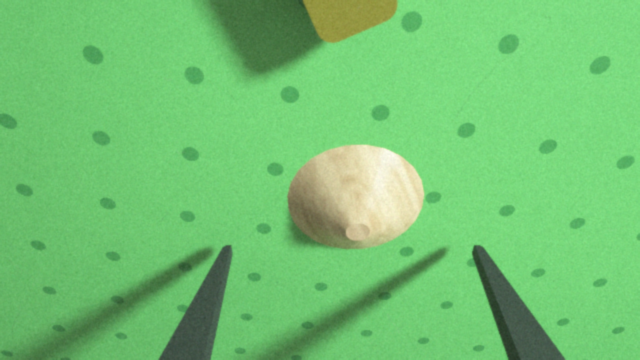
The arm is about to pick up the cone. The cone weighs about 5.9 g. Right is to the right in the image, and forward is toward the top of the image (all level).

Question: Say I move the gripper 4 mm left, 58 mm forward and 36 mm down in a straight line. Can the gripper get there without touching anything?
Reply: No.
